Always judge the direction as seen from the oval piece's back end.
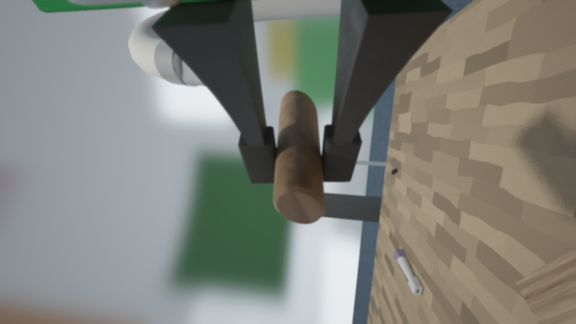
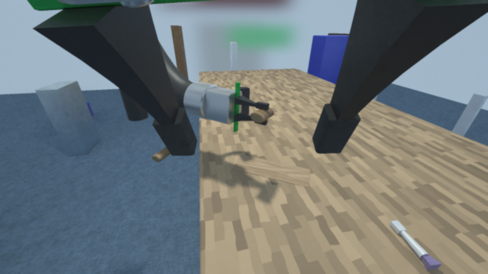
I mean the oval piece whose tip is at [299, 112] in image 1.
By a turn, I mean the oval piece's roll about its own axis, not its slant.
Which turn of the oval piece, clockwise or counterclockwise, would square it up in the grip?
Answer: Clockwise
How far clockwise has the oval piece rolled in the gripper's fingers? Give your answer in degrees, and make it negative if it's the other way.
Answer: -13
